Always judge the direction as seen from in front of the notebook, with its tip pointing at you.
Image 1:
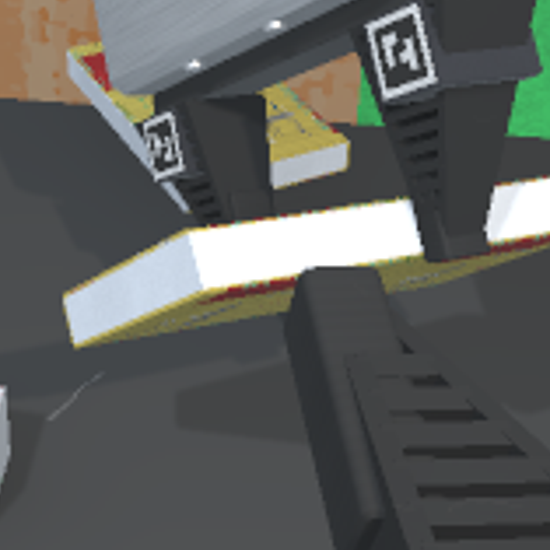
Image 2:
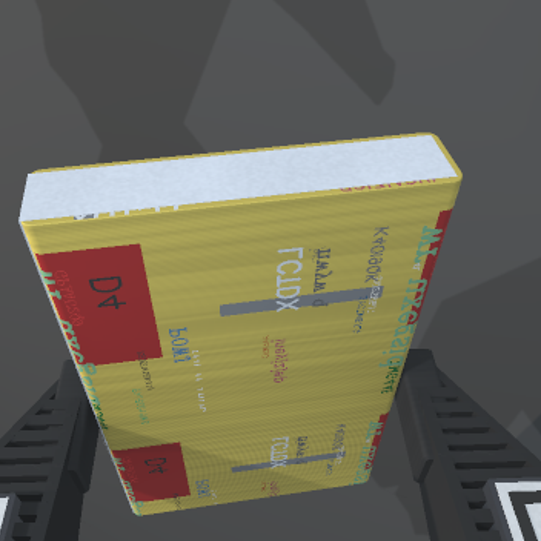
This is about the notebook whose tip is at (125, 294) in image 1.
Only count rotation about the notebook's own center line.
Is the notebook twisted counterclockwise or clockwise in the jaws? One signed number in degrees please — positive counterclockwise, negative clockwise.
7
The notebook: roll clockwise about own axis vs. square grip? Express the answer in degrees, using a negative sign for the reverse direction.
-7
